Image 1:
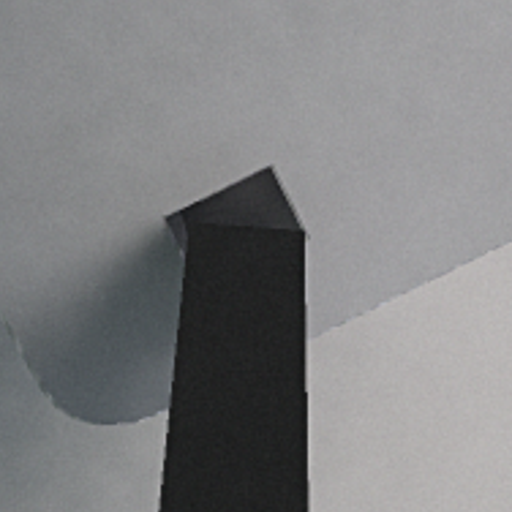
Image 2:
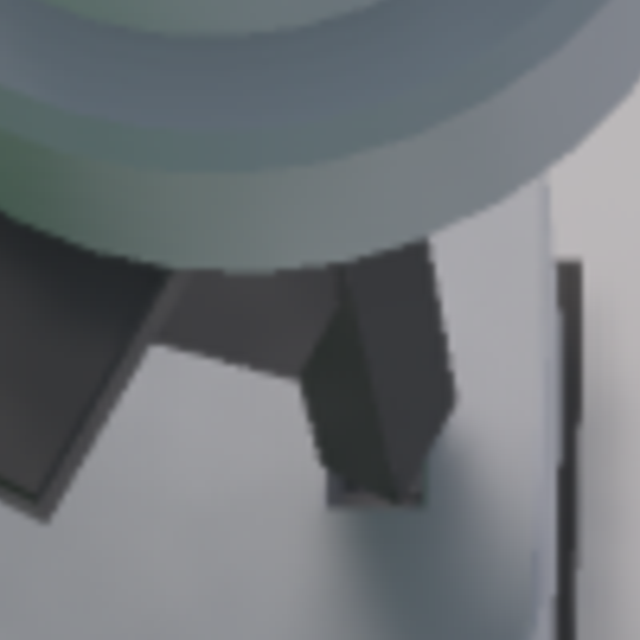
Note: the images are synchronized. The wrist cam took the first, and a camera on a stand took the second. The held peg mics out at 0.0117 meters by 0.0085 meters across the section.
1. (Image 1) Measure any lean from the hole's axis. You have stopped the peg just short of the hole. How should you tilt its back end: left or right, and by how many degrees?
Right, 12°

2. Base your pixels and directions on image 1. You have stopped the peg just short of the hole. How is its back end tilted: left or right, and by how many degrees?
Left, 12°

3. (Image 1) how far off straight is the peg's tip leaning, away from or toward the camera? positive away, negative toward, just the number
-2°

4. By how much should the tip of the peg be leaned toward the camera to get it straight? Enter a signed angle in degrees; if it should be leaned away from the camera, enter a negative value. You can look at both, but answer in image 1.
-2°

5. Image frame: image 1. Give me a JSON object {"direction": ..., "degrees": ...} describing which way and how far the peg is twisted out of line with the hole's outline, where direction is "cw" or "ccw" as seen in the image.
{"direction": "cw", "degrees": 28}

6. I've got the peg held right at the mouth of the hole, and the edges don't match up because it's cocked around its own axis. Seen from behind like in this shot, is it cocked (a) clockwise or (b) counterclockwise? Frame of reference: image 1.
a

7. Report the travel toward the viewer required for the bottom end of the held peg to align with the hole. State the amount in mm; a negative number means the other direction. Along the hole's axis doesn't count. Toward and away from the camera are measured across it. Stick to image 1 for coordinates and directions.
1.7

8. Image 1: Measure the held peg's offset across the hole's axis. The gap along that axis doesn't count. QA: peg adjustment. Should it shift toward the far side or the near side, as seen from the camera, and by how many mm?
Near side, 1.7 mm
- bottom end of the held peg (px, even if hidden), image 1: (244, 257)
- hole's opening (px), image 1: (236, 228)
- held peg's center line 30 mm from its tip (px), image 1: (235, 453)
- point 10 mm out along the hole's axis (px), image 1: (252, 275)
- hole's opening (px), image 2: (374, 449)
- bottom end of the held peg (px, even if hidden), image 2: (389, 436)
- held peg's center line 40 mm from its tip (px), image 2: (360, 302)
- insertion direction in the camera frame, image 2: [0.03, 0.43, 0.90]
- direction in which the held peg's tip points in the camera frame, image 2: [0.03, 0.24, 0.97]
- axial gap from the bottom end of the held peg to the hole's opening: 3.3 mm
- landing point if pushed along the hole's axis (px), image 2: (391, 453)
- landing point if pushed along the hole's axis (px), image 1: (239, 243)

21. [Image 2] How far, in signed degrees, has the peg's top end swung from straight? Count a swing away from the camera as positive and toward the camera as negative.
-12°
